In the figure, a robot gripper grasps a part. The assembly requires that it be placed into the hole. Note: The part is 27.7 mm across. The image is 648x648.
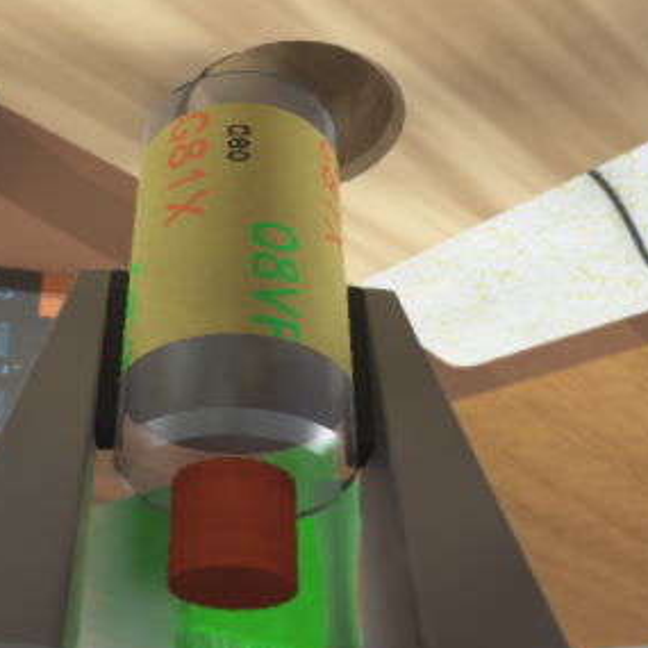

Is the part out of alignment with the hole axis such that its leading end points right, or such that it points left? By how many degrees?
1° right
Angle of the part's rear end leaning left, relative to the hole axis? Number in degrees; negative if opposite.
1
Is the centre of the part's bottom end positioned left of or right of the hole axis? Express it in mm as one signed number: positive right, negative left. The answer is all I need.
-7.3
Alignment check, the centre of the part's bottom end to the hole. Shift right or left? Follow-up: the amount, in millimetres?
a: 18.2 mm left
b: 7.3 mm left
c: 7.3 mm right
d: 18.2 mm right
c
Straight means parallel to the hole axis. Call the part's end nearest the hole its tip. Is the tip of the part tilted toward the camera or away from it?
away
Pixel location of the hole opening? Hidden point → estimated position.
(288,125)
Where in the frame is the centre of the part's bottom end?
(238,137)
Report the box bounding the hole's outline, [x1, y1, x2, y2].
[185, 49, 393, 188]
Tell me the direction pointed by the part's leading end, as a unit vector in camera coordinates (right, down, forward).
[0.06, -0.82, 0.57]
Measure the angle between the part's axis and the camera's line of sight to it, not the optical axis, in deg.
43
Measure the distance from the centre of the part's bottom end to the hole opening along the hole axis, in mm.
2.4
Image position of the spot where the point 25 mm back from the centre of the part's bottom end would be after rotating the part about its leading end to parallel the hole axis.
(239,283)
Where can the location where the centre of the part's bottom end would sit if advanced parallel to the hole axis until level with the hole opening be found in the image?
(238,124)
